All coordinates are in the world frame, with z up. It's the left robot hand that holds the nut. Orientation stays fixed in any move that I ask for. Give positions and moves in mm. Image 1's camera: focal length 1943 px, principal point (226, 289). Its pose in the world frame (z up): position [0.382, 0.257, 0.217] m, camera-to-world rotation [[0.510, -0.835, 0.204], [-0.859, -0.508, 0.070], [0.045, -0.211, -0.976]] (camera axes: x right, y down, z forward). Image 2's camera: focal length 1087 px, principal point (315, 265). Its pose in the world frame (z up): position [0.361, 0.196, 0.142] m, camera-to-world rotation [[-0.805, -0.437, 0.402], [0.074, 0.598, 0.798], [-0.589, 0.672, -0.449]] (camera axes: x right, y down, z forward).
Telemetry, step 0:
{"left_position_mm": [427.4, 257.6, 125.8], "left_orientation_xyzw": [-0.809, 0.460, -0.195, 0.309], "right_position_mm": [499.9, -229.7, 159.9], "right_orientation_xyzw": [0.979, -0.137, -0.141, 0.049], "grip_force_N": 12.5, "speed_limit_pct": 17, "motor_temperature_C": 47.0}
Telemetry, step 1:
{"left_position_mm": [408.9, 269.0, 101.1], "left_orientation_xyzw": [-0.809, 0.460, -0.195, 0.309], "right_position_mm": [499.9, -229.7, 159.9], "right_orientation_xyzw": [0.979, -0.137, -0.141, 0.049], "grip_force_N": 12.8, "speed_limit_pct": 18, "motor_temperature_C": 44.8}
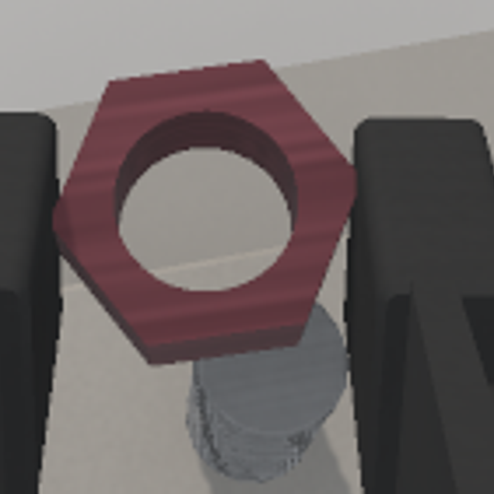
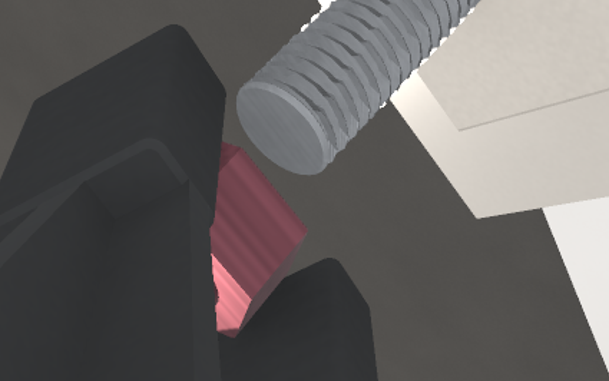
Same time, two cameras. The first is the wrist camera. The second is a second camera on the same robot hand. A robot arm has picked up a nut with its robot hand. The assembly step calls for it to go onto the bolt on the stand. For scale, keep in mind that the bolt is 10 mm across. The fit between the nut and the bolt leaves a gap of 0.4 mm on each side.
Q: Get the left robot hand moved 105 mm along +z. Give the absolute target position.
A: [408.9, 269.0, 206.1]
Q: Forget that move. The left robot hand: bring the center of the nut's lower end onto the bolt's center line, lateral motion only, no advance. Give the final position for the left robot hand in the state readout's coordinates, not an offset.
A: [404.7, 261.3, 101.1]
